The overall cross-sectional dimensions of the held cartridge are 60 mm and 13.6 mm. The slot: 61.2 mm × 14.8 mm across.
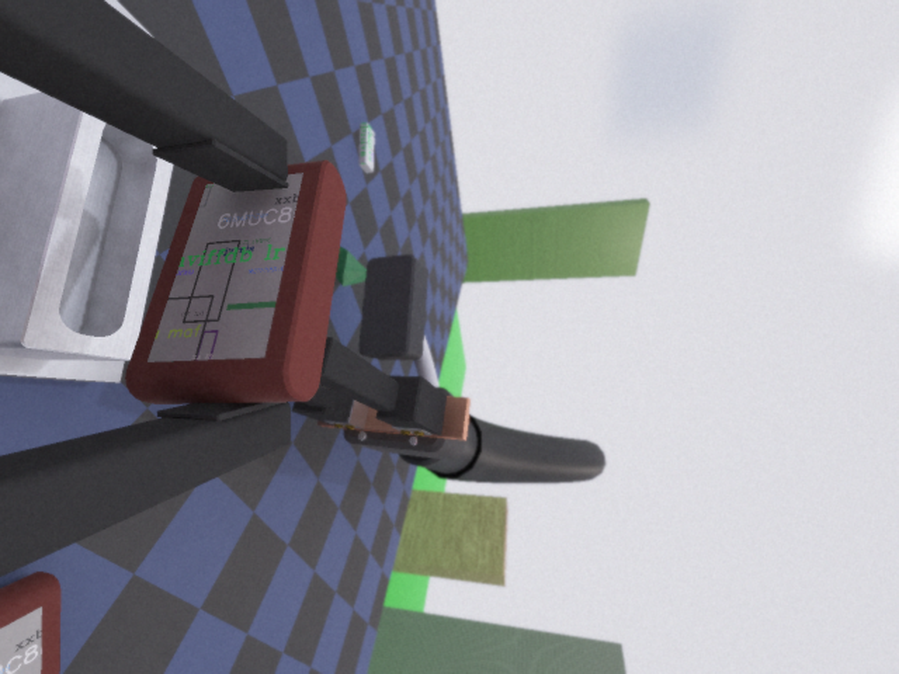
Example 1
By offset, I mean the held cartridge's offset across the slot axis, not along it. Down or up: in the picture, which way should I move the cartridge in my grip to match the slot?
up
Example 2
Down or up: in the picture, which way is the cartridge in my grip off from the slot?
down
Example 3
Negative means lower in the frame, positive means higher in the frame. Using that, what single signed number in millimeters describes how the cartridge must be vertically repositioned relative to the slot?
+15 mm
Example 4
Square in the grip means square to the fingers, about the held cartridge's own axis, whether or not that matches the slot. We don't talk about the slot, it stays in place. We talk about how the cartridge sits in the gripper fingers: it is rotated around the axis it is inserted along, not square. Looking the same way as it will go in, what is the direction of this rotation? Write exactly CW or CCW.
CW
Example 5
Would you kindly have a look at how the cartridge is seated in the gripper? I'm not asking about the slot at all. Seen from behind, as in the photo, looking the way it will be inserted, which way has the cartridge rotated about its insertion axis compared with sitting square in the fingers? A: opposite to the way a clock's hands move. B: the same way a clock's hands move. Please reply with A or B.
B
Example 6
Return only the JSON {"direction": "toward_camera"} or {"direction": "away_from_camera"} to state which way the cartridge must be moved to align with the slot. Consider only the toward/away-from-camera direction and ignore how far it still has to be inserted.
{"direction": "away_from_camera"}
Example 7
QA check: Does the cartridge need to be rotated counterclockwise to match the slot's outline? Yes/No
Yes
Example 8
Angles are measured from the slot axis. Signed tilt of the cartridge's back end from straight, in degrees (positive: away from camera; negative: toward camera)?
+4°
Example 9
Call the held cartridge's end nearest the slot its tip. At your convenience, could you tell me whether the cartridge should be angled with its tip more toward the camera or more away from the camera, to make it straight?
Away
